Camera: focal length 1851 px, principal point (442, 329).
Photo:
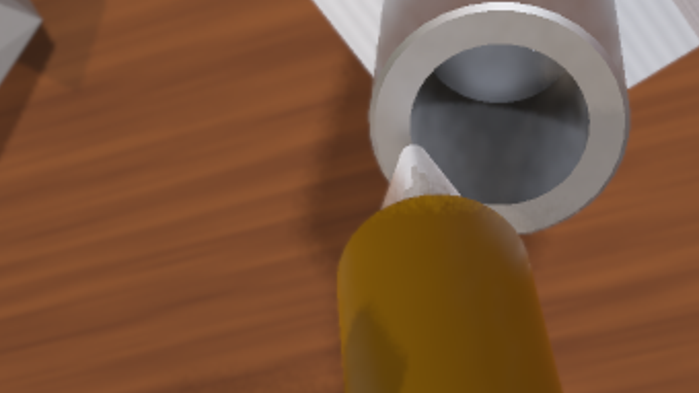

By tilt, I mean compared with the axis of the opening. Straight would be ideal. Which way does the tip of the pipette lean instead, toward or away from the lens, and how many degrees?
Away from the lens, 1.9°
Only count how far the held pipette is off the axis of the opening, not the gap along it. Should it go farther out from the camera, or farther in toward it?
Farther in toward the camera, 1.9 mm.
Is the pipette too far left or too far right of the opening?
left
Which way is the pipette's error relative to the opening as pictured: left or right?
Left
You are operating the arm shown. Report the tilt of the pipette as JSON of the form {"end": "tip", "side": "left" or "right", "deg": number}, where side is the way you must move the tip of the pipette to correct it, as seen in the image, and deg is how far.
{"end": "tip", "side": "right", "deg": 6.2}
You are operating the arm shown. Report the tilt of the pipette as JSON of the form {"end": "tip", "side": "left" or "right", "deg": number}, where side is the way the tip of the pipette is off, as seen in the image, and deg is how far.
{"end": "tip", "side": "left", "deg": 6.2}
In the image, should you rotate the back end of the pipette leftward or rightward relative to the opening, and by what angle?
Leftward, 6.2°
